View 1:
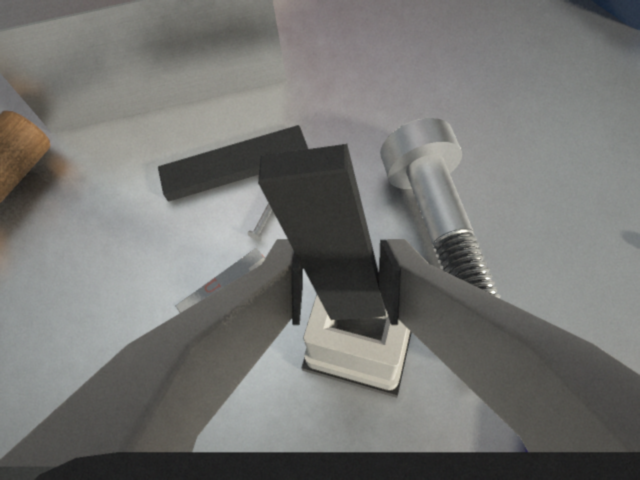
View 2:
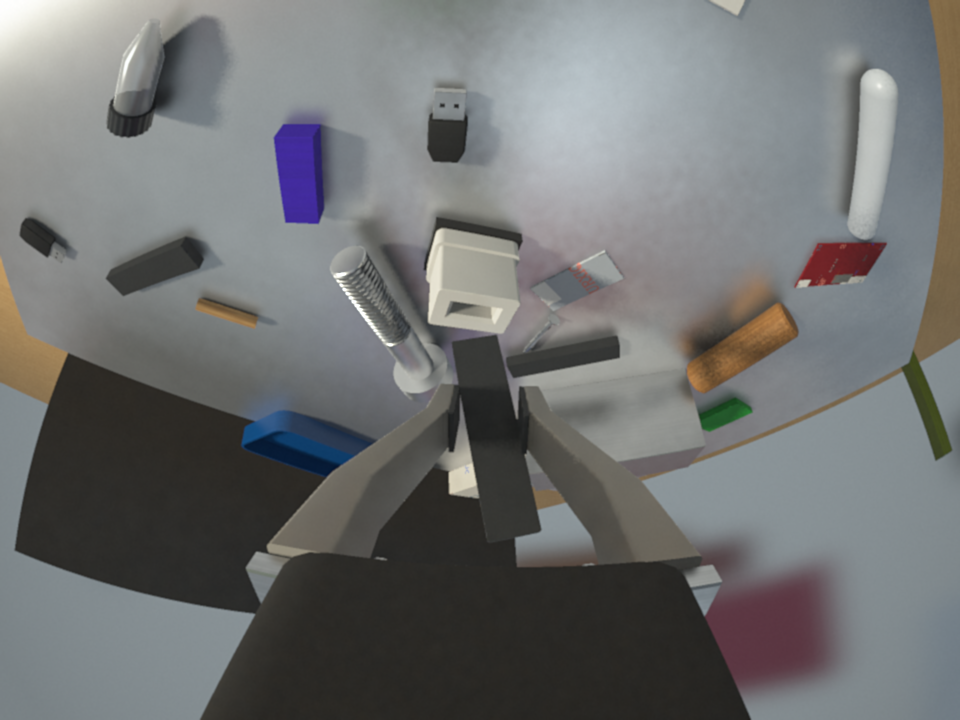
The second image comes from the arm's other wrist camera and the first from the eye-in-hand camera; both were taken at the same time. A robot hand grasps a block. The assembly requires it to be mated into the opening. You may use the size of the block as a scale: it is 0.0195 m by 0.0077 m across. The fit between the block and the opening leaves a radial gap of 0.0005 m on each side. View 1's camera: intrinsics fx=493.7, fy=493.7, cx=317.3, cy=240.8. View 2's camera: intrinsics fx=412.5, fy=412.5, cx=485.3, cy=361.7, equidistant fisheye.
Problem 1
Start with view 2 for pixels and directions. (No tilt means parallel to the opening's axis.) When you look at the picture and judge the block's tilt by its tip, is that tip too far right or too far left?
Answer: The tip is too far left.
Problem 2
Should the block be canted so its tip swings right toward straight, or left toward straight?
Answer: Right
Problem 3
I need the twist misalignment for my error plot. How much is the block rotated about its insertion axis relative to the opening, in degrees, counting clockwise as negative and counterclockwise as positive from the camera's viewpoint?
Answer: 16°
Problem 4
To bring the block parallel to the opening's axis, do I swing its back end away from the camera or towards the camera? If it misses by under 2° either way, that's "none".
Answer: Towards
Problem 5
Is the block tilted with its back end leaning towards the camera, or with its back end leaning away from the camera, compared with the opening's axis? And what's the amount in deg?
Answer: Away, 4°
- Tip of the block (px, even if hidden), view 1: [357, 308]
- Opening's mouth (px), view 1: [357, 321]
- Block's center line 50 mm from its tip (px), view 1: [331, 237]
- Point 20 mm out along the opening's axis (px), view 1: [358, 304]
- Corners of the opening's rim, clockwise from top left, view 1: [335, 304], [386, 318], [381, 339], [328, 325]
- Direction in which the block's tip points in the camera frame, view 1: [0.21, 0.50, 0.84]
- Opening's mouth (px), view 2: [473, 313]
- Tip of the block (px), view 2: [474, 341]
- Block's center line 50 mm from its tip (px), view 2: [497, 454]
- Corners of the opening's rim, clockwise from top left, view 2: [453, 303], [498, 310], [492, 322], [448, 315]
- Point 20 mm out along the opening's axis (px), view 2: [474, 350]
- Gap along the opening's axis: 1.56 cm
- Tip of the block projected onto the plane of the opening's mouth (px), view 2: [473, 313]
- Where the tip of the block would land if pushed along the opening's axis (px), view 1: [357, 322]
